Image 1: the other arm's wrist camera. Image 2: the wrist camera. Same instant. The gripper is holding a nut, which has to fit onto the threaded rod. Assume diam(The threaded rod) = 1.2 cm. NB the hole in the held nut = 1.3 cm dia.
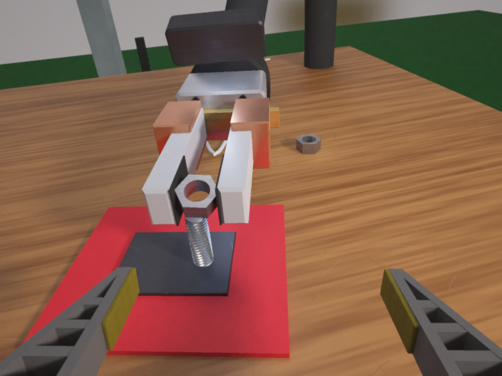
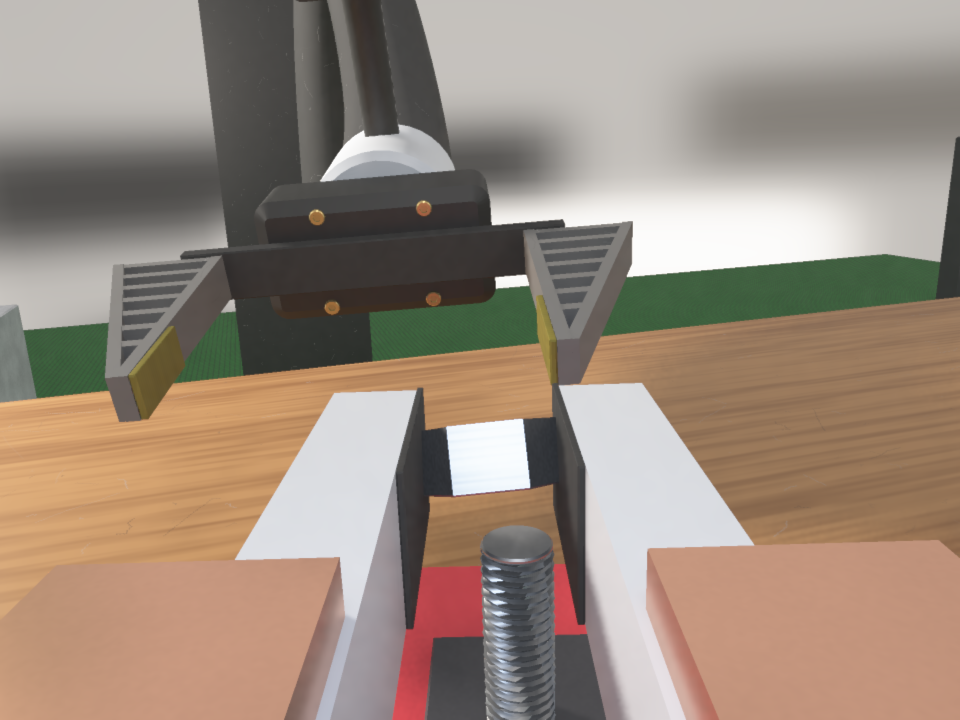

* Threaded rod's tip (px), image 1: (195, 215)
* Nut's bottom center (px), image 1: (199, 201)
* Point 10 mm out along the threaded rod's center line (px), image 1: (192, 200)
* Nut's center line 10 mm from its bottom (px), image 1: (197, 190)
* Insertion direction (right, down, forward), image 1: [0.06, 0.83, 0.56]
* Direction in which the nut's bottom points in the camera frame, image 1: [0.00, 0.56, 0.83]
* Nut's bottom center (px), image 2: (493, 489)
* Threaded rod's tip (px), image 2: (516, 541)
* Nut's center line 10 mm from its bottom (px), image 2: (486, 425)
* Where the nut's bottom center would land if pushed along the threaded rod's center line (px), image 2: (494, 541)
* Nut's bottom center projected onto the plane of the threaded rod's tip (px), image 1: (201, 215)
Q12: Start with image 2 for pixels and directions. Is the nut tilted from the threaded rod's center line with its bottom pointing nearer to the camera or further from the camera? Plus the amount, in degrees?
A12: 21 deg nearer
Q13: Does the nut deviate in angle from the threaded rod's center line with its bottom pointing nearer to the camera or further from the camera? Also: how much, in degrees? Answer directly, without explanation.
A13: 21 deg nearer
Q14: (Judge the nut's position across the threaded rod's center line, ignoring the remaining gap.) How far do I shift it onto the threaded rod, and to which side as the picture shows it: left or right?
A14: 3.5 mm to the right
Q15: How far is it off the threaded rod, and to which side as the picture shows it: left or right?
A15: 3.5 mm to the left
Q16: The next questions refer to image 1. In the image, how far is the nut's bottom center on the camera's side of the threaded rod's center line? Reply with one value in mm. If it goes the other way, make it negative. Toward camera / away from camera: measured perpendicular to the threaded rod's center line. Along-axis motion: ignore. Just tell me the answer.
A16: 1.1
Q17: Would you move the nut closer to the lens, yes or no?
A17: No
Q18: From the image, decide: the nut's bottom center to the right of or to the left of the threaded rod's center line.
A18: Right
